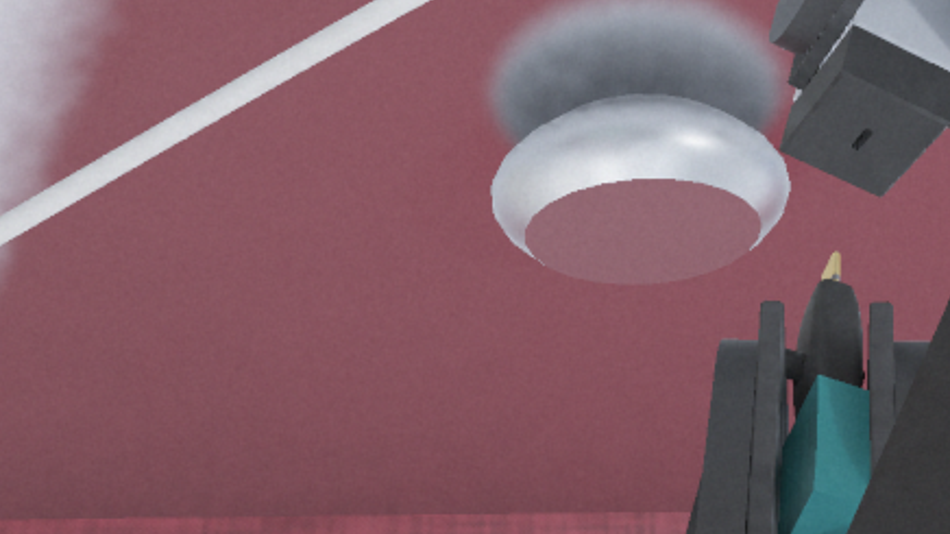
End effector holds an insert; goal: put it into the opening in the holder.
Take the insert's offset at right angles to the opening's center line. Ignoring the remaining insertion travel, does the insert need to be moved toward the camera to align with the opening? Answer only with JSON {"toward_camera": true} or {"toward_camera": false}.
{"toward_camera": true}
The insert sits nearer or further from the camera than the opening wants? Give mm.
Further, 1.8 mm.
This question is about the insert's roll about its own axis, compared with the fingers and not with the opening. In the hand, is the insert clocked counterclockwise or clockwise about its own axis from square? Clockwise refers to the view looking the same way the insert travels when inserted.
Clockwise
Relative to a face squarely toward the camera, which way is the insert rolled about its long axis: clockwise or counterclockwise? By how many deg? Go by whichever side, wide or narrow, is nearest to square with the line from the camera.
Clockwise, 20 degrees
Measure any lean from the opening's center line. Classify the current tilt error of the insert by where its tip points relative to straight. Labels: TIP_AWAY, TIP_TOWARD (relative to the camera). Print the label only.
TIP_AWAY
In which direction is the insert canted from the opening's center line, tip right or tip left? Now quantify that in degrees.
Left, 7 degrees
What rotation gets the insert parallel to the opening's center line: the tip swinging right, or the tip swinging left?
Right
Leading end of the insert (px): (830, 266)
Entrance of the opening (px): (861, 139)
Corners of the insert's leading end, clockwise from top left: (833, 250), (841, 253), (827, 282), (820, 279)
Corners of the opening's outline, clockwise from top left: (866, 127), (874, 131), (857, 151), (849, 147)
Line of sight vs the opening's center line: 50 degrees
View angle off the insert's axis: 34 degrees
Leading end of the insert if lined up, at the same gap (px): (834, 256)
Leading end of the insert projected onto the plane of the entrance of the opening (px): (858, 149)
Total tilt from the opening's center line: 24 degrees
